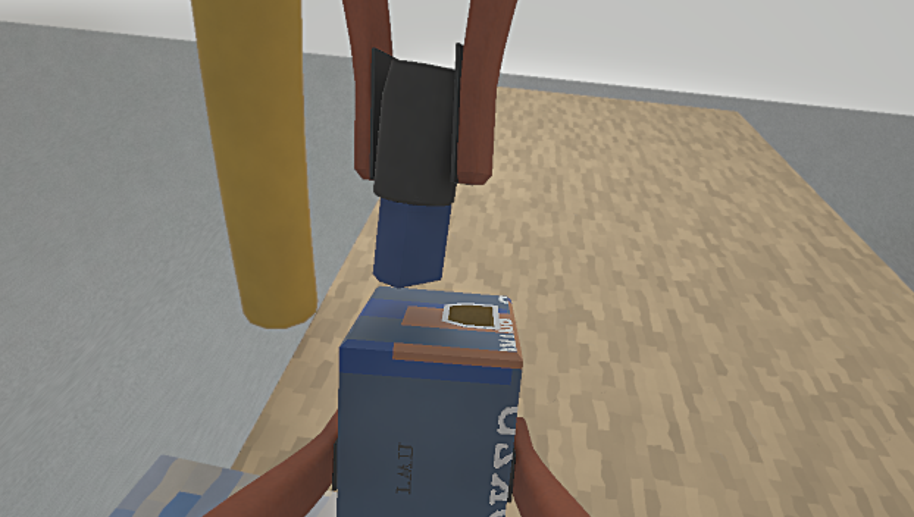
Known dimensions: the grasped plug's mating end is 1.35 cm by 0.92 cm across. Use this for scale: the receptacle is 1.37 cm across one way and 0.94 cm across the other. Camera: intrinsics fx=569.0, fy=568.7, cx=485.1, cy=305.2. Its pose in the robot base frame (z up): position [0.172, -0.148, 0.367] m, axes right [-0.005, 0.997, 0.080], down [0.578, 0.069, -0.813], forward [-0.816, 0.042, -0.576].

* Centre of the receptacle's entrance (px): (471, 314)
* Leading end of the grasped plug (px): (404, 278)
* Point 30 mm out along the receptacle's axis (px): (483, 168)
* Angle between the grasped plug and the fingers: 9°
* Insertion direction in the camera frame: [-0.09, 0.95, 0.30]
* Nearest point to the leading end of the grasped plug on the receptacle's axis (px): (473, 286)
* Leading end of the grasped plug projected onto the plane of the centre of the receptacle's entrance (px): (403, 306)
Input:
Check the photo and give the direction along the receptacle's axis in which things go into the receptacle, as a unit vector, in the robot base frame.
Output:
[0.31, -0.01, -0.95]
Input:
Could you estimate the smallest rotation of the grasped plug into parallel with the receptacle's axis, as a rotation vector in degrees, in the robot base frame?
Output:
[4, 0, 1]
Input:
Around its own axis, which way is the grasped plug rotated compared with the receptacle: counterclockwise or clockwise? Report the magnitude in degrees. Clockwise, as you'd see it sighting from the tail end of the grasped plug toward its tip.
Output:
Clockwise, 35°
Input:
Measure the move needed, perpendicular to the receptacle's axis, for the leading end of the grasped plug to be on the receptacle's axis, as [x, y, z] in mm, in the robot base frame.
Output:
[1.8, 14.5, 0.4]
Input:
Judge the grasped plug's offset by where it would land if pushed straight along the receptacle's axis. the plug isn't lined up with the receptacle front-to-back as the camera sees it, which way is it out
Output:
back, away from the camera
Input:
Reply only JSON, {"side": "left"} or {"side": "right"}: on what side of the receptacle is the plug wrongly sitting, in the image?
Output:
{"side": "left"}
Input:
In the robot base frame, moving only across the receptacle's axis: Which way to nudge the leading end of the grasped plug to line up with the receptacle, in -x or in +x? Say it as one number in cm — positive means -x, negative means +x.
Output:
-0.18
